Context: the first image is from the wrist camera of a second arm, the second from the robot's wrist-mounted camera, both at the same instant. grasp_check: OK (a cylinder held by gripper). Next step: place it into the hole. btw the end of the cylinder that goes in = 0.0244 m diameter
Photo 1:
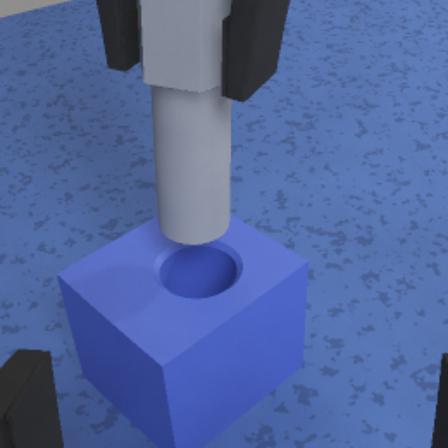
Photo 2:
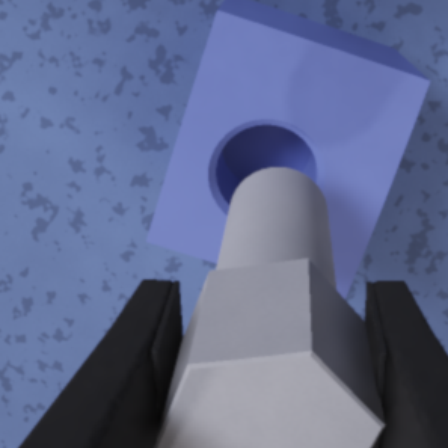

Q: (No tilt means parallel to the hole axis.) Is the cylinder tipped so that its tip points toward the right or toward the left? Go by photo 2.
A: Its tip points toward the right.
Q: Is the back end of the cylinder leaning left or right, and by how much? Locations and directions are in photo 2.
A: Left, 2°
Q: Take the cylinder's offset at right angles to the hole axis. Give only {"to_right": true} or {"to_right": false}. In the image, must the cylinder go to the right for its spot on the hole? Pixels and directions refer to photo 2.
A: {"to_right": false}
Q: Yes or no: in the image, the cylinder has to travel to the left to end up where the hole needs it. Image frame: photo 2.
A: Yes
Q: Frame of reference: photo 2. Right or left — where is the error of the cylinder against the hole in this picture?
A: Right
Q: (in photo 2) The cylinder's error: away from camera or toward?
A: Away from the camera.
